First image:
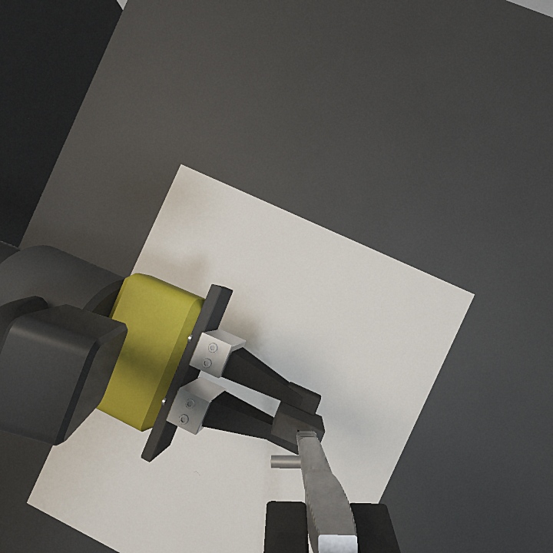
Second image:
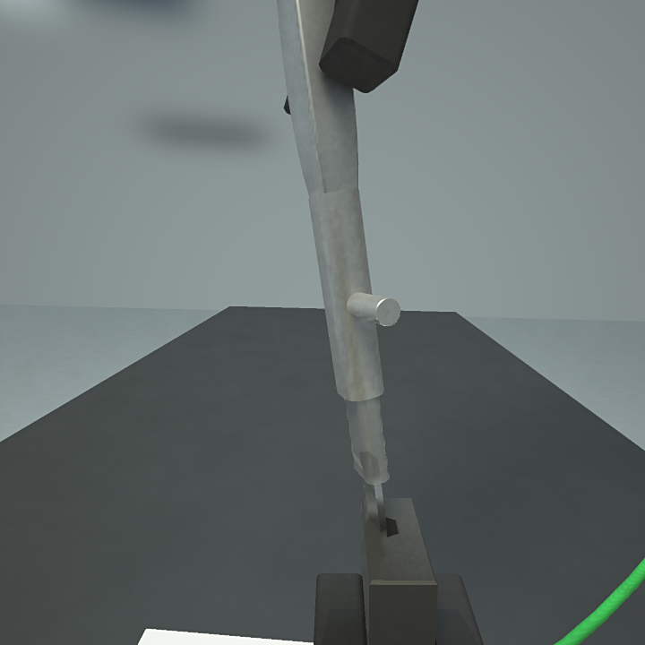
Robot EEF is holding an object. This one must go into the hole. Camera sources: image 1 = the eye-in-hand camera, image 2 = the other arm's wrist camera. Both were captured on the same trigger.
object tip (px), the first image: [304, 430]
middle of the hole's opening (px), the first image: [302, 434]
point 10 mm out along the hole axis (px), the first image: [302, 443]
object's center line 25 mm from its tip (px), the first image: [309, 446]
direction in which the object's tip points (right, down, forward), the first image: [0.01, 0.18, 0.98]
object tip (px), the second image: [378, 523]
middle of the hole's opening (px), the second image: [391, 525]
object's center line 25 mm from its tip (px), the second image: [361, 400]
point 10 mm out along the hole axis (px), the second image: [392, 477]
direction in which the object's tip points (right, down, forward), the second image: [0.15, 0.97, 0.21]
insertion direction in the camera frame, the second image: [0.02, 0.98, 0.21]
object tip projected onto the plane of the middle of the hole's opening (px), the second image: [378, 525]
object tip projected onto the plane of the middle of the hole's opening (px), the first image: [304, 429]
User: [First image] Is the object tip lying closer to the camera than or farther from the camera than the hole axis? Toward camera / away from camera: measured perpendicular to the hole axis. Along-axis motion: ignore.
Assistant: closer
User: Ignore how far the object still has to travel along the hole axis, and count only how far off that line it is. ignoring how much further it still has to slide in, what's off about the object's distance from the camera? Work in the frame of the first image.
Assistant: it's too close
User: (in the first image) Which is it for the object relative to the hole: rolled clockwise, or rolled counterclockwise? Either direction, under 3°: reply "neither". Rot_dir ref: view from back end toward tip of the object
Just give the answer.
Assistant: counterclockwise
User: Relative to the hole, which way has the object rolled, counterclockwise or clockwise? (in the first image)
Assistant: counterclockwise
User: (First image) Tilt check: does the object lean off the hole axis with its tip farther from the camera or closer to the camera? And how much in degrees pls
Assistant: 7° farther
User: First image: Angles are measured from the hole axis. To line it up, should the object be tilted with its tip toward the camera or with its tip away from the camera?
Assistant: Tilt it 7° with its tip toward the camera.
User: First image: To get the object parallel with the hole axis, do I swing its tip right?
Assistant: yes
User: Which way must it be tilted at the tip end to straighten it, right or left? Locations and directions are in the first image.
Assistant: right
